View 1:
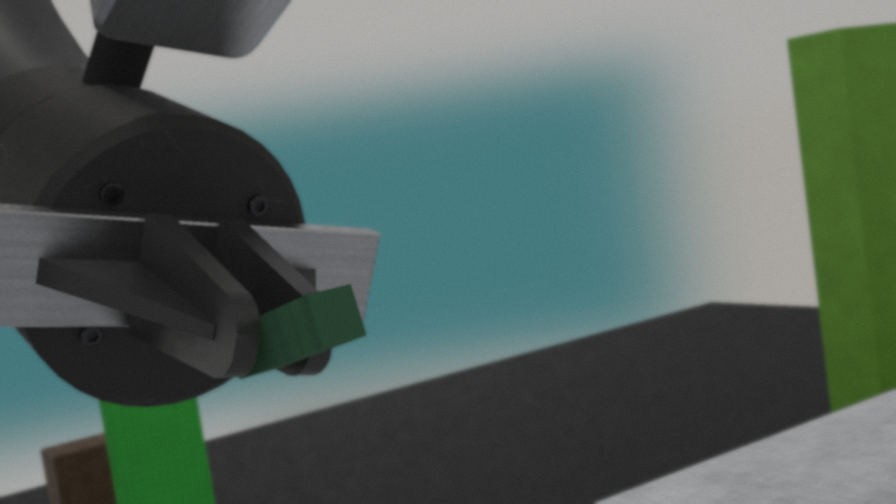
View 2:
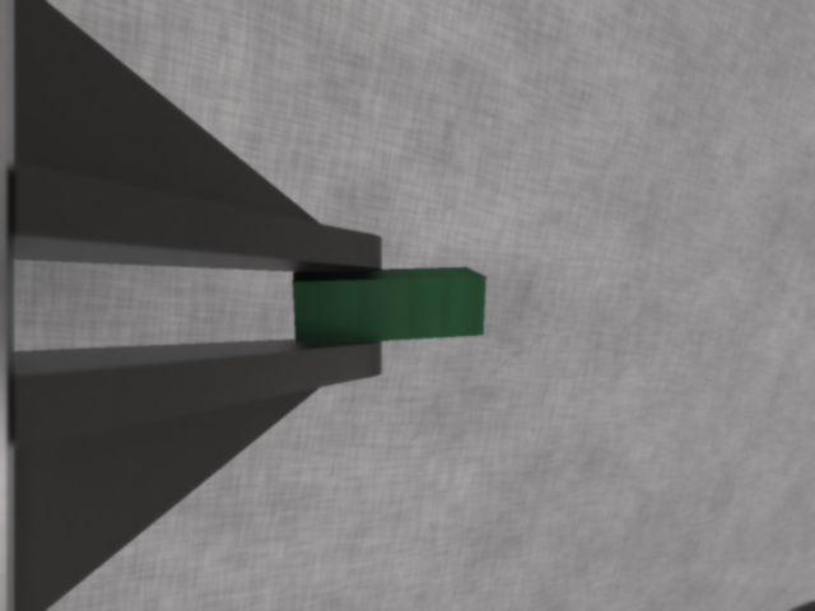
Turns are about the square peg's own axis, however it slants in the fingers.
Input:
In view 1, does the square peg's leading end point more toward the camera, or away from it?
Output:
Toward
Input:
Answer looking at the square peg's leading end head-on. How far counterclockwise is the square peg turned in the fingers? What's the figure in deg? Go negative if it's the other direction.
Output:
13
